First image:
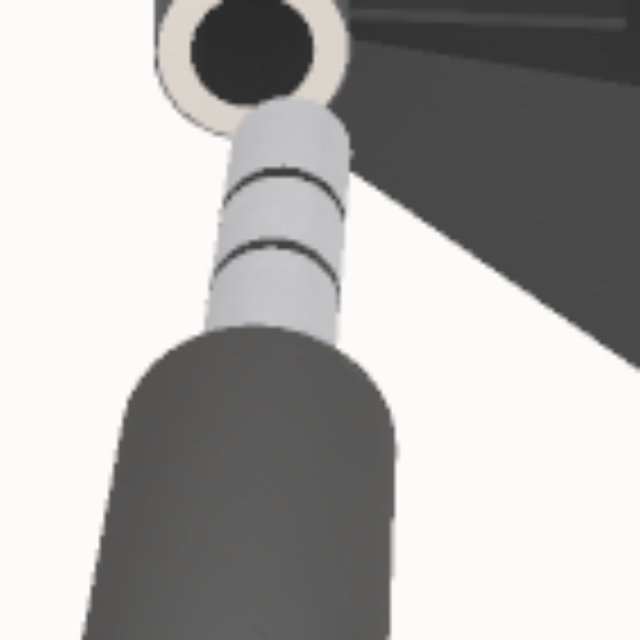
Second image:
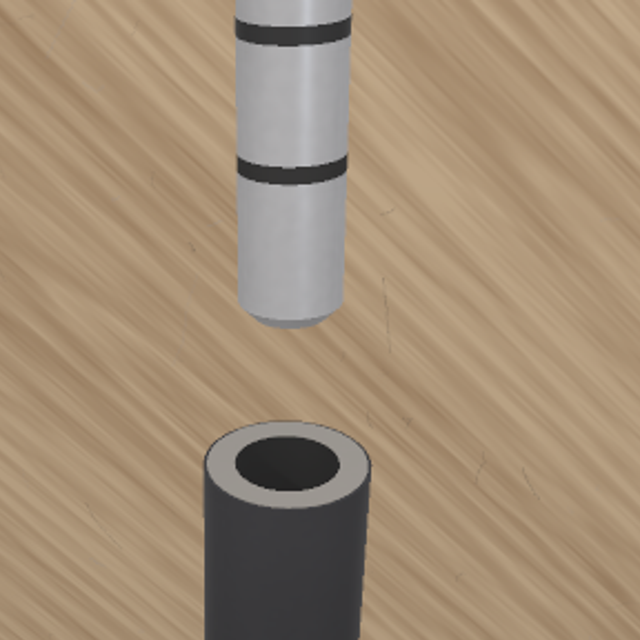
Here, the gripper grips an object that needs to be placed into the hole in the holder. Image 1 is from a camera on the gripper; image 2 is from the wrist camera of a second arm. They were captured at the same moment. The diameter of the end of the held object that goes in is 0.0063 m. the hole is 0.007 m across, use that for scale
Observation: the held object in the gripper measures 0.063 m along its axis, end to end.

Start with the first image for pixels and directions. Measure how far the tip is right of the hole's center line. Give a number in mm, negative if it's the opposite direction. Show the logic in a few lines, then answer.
Tip at (291, 143), hole at (252, 50)
Gap along the axis ≈ 11.9 mm
Pushed straight in, it lands at (285, 52)
Its miss has a component of 33.2 px right
Scale that way ≈ 17.73 px/mm
Offset = 33.2 / 17.73 = 1.9 mm
Answer: 1.9

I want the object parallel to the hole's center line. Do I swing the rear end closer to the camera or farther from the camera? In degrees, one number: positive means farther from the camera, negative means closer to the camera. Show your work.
If it were straight, the object would be seen about 26° from end-on
It's seen about 27° from end-on
Its rear end leans 27 - 26 = 1° farther from the camera, so its tip points closer to the camera
Answer: -1

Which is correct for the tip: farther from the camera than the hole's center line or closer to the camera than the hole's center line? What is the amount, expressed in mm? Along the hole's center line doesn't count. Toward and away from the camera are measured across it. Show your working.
The first image: tip at (291, 143), hole at (252, 50)
The second image: tip at (290, 314), hole at (287, 463)
Let g be the gap along the axis, d the offset away from the first image's camera, and s the offset to the right in the first image
s ≈ 1.9 mm
In the first image it looks 5.0 mm out along the axis: 0.4 g + 0.92 d - 0.01 s = 5.0
In the second image it looks 9.0 mm out along the axis: 0.85 g - 0.04 d - 0.53 s = 9.0
Solving: g = 11.8 mm, d = 0.3 mm
Answer: Farther, 0.3 mm

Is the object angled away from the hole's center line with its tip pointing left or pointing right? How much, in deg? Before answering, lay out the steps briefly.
Tip at (291, 143)
30 mm back along its center line: (257, 444)
If it were straight, that would be at (310, 434)
The difference has a component of 52.9 px left
At about 22.47 px/mm, that's 52.9 / 22.47 = 2.4 mm
Its rear end leans asin(2.4 / 30) = 5° that way, so its tip points right
Answer: Right, 5°
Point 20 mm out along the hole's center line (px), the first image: (258, 210)
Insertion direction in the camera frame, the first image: [0.04, -0.52, 0.85]
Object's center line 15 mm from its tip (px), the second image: (292, 61)
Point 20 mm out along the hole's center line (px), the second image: (296, 174)
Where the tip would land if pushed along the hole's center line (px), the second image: (285, 478)
